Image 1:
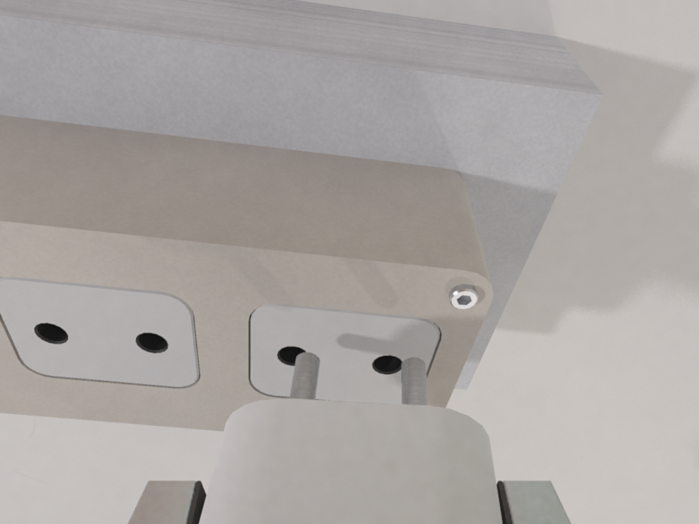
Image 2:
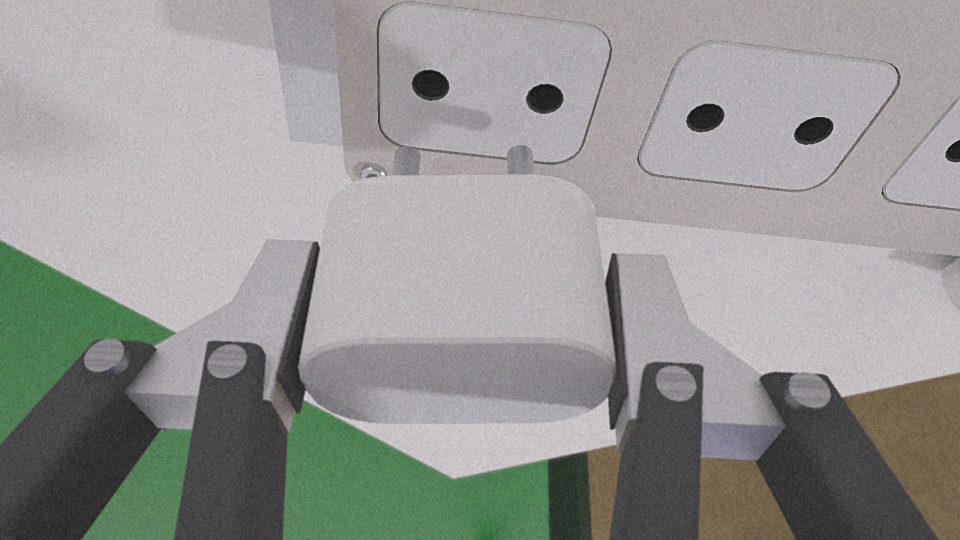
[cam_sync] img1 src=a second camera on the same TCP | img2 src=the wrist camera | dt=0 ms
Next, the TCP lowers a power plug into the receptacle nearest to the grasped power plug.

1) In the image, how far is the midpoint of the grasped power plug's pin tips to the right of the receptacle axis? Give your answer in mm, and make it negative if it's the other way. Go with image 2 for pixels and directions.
-3.3
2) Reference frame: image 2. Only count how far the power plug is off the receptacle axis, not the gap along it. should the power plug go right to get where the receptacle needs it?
yes
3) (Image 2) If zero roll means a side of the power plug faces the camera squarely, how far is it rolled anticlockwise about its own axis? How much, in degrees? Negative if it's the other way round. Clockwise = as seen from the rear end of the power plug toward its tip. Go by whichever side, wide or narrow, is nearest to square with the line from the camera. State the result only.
+3
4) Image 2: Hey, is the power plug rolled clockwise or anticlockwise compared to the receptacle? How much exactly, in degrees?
7° anticlockwise
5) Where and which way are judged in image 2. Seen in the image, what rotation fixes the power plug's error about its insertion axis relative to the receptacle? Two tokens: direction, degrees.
clockwise 7
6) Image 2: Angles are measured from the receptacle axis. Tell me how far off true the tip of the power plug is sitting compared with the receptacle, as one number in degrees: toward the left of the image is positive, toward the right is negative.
2°
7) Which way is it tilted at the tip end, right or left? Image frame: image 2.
left
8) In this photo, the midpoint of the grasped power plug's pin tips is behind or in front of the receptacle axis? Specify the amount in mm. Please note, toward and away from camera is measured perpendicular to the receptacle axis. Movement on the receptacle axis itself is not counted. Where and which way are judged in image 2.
8.2 mm behind
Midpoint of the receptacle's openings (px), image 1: (340, 360)
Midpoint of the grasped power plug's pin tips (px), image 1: (360, 360)
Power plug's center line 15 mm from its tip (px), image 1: (356, 435)
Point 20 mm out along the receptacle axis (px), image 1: (336, 454)
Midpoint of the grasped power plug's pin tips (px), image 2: (463, 152)
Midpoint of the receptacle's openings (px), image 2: (488, 92)
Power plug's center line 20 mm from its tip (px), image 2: (461, 245)
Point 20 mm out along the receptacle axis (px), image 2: (483, 179)
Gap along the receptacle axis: 6.1 mm
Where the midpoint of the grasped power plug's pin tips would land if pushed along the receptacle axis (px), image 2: (465, 128)
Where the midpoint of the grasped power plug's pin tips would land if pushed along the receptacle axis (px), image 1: (360, 334)
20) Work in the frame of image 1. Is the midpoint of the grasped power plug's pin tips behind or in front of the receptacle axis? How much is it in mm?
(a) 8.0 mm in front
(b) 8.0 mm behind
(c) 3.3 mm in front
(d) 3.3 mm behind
a
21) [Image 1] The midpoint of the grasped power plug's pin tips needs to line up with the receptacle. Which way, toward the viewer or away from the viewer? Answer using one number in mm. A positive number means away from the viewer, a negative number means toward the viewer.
+8.0
